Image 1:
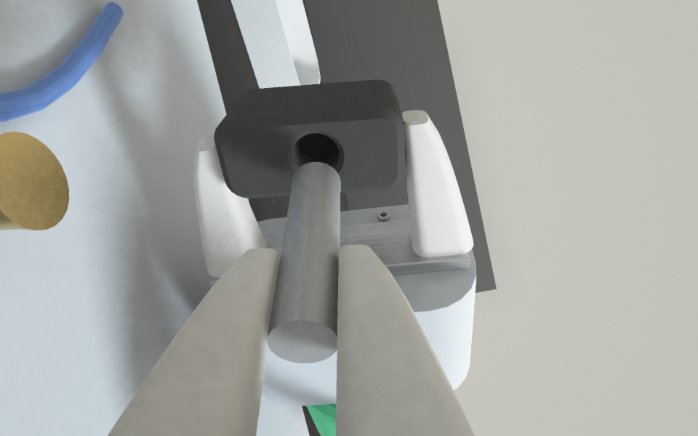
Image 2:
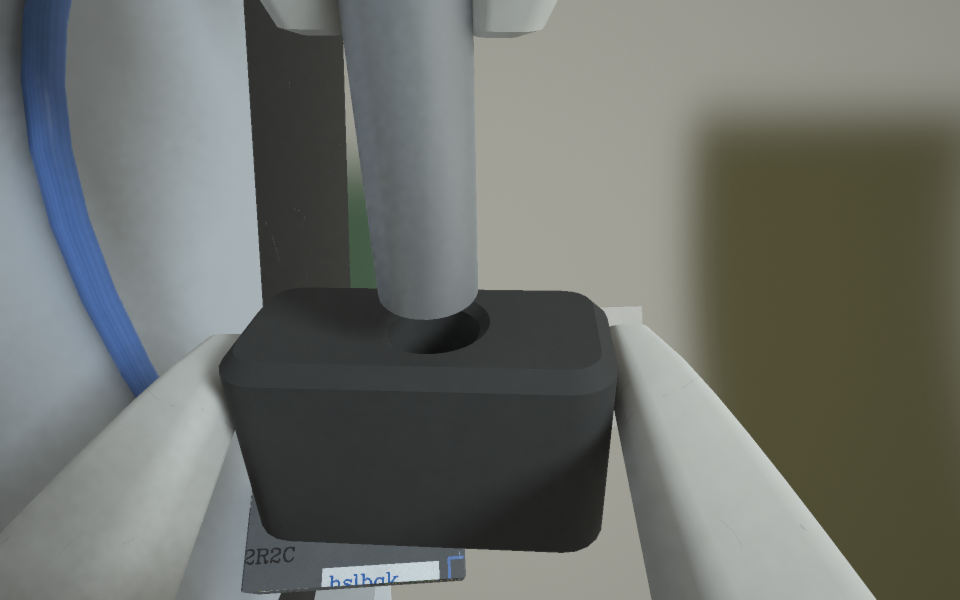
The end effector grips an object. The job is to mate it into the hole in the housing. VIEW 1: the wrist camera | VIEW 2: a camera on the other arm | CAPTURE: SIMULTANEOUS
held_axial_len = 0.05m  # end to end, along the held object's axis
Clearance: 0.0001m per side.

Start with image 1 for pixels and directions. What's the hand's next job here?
Swing the object's rear end 3° left and 6° to the near side, pivoting on its tip. Shift the object 1.5 mm left and 3.7 mm to the near side. Then guide it straight in.
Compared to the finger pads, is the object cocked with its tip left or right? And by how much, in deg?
0°
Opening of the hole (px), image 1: [315, 157]
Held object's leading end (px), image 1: [316, 182]
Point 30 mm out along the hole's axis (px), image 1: [304, 215]
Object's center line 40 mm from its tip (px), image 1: [306, 300]
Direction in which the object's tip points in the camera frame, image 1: [-0.01, -0.63, 0.78]
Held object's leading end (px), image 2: [428, 289]
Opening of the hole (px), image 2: [433, 322]
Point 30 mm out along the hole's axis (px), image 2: [417, 94]
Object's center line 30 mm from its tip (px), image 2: [408, 34]
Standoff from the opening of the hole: 7.2 mm
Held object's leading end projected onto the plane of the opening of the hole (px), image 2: [431, 337]
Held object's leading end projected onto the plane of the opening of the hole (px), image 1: [318, 170]
